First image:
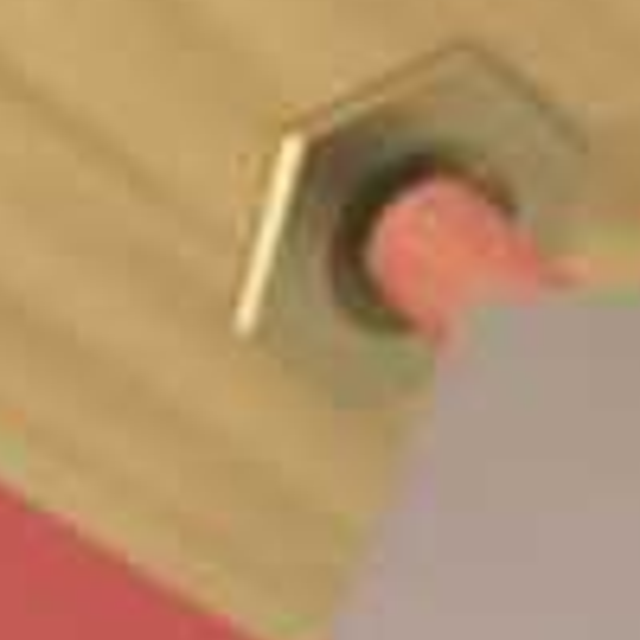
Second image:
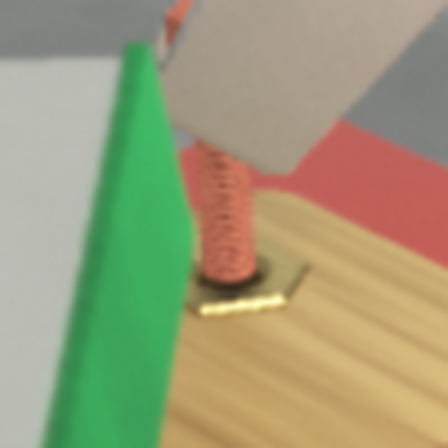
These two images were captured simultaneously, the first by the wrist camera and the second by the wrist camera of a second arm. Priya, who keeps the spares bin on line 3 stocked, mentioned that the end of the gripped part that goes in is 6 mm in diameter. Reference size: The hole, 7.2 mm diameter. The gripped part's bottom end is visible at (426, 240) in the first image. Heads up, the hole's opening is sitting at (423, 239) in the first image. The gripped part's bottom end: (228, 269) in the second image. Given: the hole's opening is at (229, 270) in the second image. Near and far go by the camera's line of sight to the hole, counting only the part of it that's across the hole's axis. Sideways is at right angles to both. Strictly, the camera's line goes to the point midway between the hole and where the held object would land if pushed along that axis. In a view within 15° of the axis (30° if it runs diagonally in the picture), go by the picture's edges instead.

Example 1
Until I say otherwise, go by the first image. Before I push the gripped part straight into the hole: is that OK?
Yes. It's lined up and straight, so slide it straight in.
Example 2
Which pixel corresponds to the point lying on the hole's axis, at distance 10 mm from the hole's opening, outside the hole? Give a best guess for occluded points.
(542, 346)
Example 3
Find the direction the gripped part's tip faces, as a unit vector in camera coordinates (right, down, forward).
[-0.54, -0.38, 0.75]
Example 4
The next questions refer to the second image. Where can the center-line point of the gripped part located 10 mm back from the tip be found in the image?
(225, 188)
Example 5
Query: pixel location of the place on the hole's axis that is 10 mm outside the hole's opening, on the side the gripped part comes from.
(225, 190)
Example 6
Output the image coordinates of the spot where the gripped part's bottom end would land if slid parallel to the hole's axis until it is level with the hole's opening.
(228, 270)
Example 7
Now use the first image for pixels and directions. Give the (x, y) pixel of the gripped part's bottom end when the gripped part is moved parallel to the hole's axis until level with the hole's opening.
(424, 239)
